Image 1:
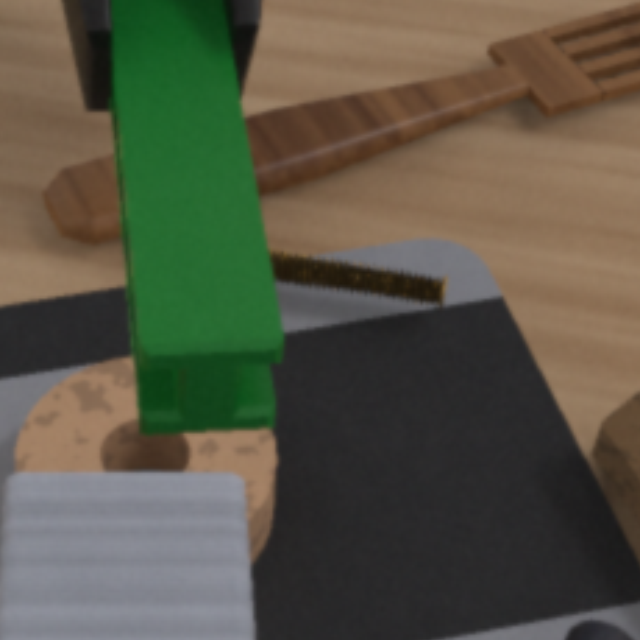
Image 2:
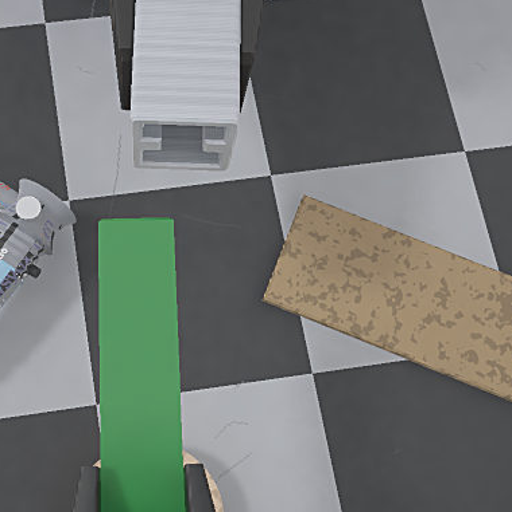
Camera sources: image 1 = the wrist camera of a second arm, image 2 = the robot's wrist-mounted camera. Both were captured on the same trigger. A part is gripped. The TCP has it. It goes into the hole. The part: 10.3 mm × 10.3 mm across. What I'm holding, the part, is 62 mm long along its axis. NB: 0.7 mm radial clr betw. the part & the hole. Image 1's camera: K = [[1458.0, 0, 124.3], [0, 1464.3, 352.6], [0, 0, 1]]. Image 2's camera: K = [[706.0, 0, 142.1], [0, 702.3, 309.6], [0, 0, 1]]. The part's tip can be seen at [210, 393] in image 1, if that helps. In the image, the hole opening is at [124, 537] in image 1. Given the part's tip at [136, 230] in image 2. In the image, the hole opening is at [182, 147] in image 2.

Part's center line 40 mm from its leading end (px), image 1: [165, 57]
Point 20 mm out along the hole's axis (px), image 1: [124, 317]
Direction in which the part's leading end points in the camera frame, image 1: [0.06, 0.75, -0.66]
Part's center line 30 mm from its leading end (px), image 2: [141, 440]
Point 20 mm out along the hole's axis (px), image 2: [178, 275]
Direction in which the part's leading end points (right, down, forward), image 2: [-0.03, -0.96, 0.26]
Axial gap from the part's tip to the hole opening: 13 mm
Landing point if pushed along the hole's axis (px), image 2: [139, 148]
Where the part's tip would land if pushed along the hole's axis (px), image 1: [217, 543]

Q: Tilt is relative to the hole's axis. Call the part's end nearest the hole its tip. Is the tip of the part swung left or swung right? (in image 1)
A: It's swung right.

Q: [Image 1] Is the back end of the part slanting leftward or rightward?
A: It slants leftward.

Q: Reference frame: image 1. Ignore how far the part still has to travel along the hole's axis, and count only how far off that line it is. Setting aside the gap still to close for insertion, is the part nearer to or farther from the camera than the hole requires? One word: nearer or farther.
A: farther

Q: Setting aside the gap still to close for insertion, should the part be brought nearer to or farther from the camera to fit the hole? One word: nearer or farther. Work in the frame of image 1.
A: nearer

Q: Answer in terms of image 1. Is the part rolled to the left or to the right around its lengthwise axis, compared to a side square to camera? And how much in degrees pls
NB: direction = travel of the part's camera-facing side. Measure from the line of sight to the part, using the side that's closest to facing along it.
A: Right, 7 degrees

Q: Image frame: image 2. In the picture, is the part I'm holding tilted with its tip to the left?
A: Yes

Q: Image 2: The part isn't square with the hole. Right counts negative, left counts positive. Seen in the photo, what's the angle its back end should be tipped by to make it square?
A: 4°
